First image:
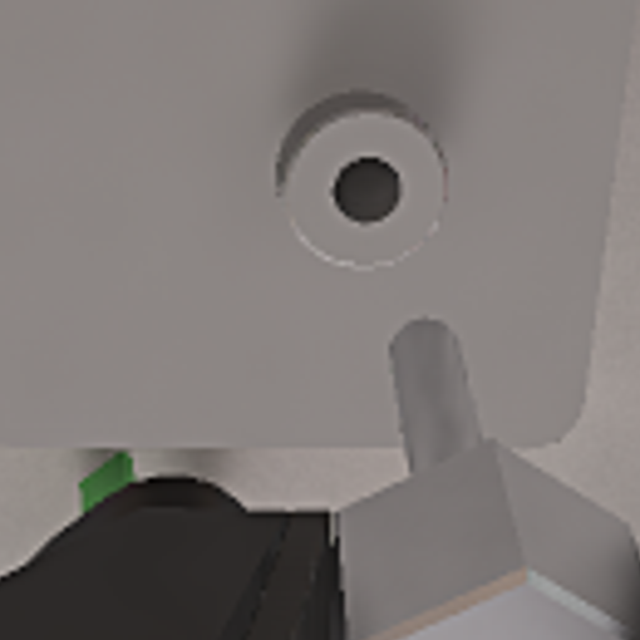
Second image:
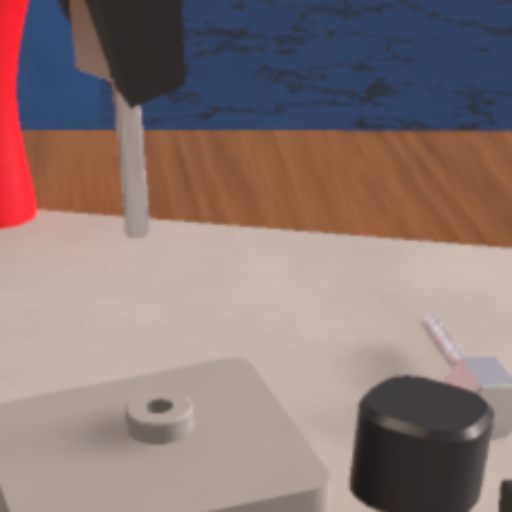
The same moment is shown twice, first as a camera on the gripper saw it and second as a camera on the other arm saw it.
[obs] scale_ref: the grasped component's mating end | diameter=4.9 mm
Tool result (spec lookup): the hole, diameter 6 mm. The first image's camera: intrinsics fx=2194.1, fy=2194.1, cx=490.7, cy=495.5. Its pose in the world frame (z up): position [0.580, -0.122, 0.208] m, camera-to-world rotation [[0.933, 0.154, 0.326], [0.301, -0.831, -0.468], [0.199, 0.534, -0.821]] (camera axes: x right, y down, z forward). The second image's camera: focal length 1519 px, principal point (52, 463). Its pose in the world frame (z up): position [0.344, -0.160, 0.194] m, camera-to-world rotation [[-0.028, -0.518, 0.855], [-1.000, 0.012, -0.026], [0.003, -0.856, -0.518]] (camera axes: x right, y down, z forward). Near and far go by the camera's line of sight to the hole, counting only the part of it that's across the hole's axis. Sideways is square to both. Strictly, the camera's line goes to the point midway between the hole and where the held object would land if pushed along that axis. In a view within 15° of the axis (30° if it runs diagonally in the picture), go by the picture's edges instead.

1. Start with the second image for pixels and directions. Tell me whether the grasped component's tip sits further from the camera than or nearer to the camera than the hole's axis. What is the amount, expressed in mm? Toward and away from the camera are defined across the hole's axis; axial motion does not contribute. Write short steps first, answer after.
The second image: tip at (137, 232), hole at (158, 406)
The first image: tip at (424, 352), hole at (367, 190)
Let g be the gap along the axis, d the offset away from the second image's camera, and s the offset to the right in the second image
s ≈ -1.6 mm
In the second image it looks 34.6 mm out along the axis: 0.86 g + 0.51 d = 34.6
In the first image it looks -1.5 mm across the axis (right is positive): 0.73 d - 0.69 s = -1.5
Solving: g = 42.3 mm, d = -3.6 mm
Final answer: 3.6 mm nearer
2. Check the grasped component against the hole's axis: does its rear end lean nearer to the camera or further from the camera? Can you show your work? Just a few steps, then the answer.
If it were straight, the grasped component would be seen about 66° from end-on
It's seen about 59° from end-on
Its rear end leans 66 - 59 = 7° nearer to the camera, so its tip points further from the camera
Final answer: nearer
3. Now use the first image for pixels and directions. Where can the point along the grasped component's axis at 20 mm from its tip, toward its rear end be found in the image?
(449, 469)
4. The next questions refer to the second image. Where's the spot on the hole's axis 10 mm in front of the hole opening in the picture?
(155, 365)
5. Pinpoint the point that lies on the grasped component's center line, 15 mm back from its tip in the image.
(132, 164)
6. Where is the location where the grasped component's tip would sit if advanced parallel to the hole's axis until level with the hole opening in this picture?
(152, 415)
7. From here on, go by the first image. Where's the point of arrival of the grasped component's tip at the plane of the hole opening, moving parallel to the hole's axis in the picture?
(333, 162)
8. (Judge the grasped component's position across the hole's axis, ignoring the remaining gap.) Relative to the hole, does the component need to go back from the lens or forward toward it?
Back from the lens, 3.6 mm.
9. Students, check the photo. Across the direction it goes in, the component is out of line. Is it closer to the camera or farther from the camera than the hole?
Closer
